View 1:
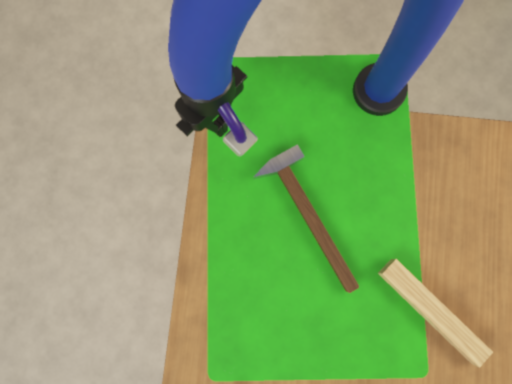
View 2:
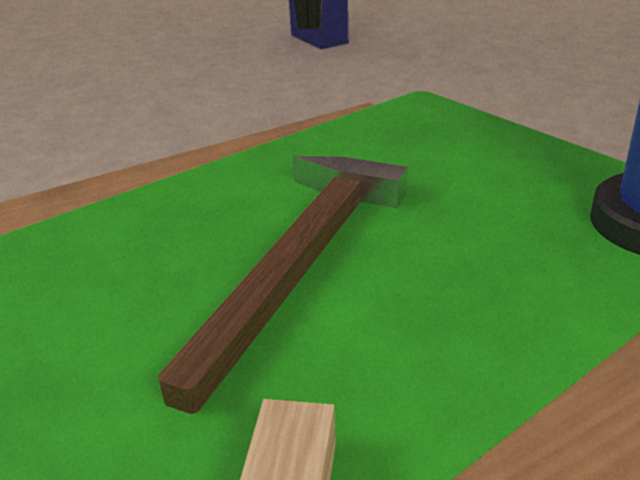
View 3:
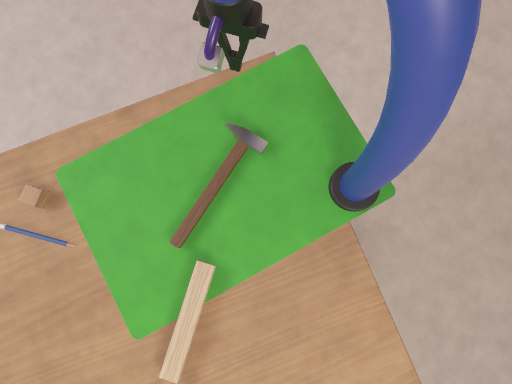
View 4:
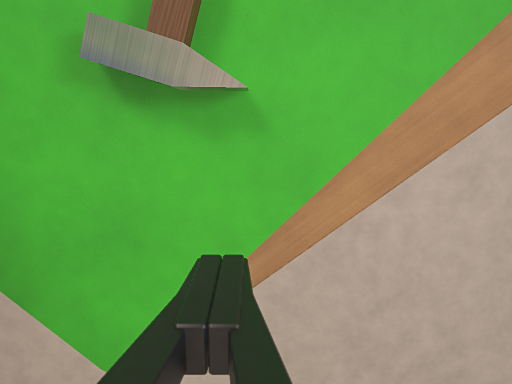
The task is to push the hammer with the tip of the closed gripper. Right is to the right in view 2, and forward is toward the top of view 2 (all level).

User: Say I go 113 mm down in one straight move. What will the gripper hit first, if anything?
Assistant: The table
